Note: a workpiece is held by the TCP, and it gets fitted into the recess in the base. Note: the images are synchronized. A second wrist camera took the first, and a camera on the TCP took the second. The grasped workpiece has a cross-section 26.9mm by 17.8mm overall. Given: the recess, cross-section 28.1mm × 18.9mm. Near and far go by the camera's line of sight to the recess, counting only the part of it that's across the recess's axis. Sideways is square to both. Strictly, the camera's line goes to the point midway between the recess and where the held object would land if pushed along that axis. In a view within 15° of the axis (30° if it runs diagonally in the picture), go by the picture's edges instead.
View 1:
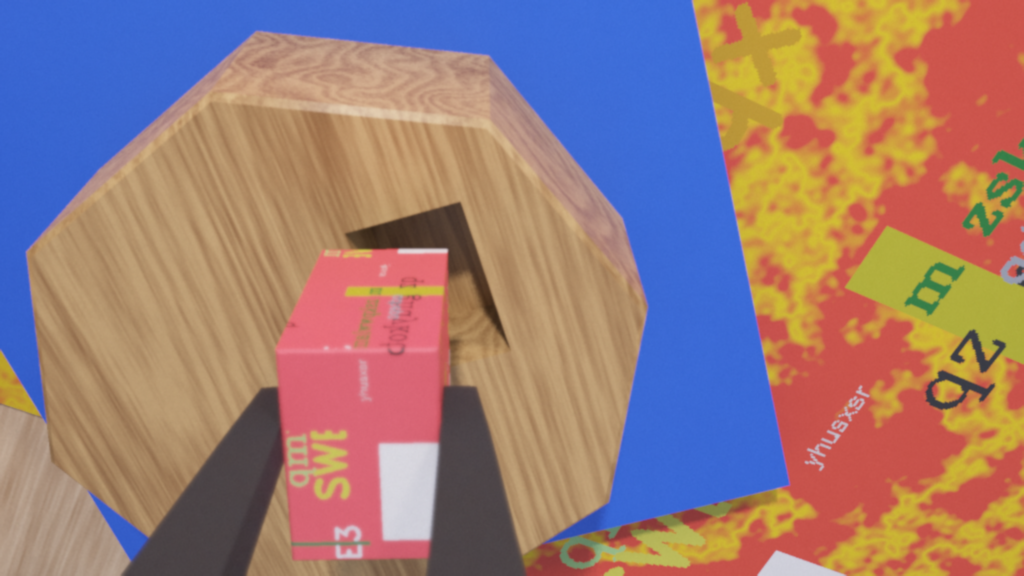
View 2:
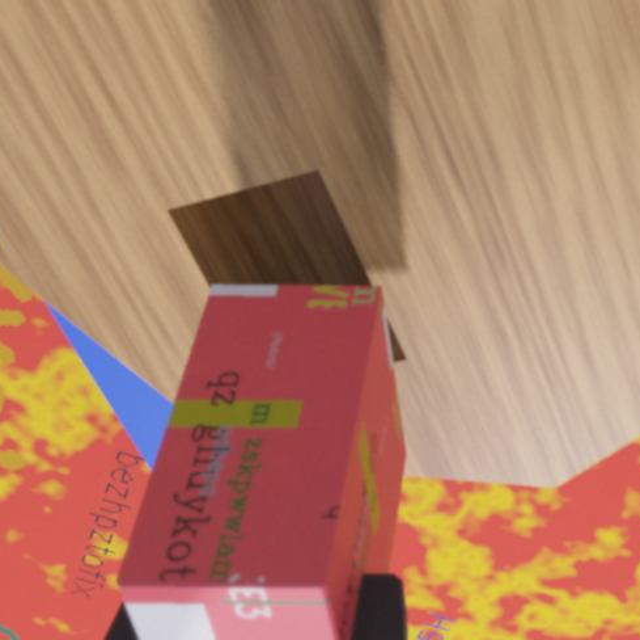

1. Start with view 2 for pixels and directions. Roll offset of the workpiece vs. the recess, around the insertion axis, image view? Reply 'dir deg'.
cw 16.4
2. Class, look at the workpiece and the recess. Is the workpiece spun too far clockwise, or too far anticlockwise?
clockwise
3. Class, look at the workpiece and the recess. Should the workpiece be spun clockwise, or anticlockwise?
anticlockwise
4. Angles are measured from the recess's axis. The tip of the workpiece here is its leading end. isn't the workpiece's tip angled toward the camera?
yes
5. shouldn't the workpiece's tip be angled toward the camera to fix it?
no
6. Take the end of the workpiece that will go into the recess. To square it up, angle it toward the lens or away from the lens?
Away from the lens
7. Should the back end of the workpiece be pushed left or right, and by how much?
Left, 2.7°
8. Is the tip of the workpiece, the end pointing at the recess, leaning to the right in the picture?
No
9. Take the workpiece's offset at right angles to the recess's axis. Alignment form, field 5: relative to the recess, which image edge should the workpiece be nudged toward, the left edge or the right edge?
Left edge
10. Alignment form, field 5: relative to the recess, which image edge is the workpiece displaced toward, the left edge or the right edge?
Right edge
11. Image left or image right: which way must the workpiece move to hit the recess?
Image left
